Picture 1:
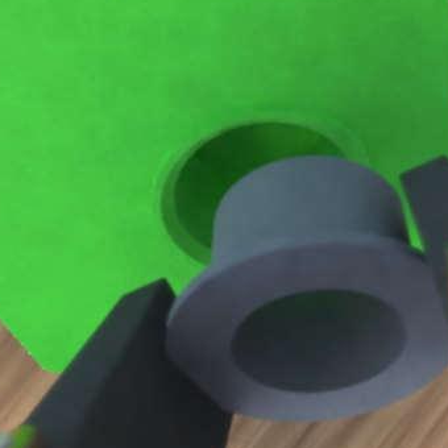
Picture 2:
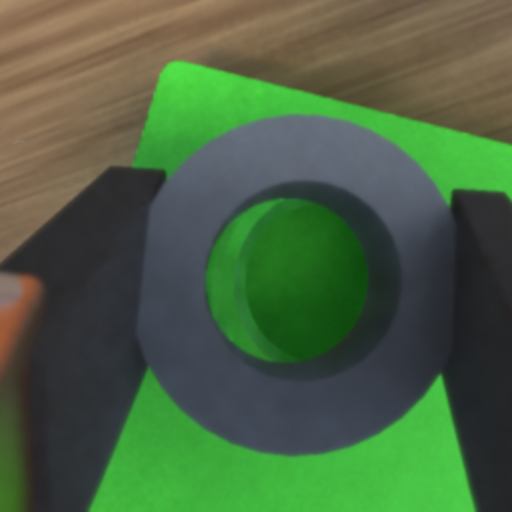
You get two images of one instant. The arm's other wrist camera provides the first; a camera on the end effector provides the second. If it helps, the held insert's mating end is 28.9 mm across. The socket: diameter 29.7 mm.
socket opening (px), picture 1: [268, 204]
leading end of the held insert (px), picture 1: [310, 227]
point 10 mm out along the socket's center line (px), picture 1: [275, 246]
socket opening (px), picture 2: [329, 281]
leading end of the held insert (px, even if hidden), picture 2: [288, 279]
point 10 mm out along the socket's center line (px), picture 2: [331, 281]
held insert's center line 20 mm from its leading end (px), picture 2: [304, 278]
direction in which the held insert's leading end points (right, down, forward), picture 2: [-0.20, 0.17, 0.96]
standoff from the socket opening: 9.4 mm
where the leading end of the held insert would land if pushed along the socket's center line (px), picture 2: [289, 279]
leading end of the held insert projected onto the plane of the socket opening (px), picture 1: [301, 188]

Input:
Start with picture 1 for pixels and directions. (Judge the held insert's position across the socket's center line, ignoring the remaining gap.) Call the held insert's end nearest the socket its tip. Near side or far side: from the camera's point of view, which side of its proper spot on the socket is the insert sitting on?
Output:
Near side

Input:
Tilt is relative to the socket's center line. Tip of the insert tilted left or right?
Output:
Right

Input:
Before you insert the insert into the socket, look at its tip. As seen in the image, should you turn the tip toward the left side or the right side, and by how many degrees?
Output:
The left side, 6 degrees

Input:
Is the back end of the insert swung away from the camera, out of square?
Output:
Yes

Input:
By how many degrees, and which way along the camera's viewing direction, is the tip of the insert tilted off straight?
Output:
2° toward the camera

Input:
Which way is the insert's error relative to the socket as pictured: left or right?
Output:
Right

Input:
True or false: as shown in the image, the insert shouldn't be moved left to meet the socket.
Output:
False
